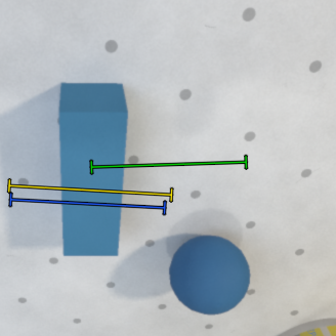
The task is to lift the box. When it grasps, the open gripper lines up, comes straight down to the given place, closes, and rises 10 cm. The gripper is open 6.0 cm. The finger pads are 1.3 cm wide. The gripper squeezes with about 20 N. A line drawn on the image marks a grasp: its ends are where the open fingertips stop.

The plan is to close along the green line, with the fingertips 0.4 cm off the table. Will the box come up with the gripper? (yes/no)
no
